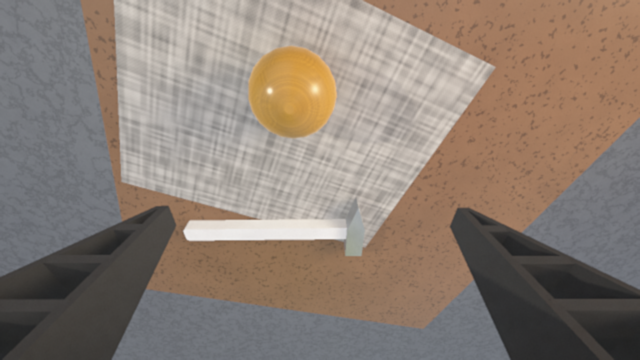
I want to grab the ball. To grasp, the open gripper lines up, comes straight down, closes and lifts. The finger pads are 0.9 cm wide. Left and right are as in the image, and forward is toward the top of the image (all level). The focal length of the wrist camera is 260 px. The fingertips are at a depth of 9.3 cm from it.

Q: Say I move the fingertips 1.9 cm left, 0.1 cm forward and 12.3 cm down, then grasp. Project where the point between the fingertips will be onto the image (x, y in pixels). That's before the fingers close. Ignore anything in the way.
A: (290, 102)

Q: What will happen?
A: It slips out of the fingers as they lift.

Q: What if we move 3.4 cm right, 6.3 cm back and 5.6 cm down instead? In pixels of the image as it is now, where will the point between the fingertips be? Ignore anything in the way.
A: (366, 229)

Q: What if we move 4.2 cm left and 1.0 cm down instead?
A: (205, 199)
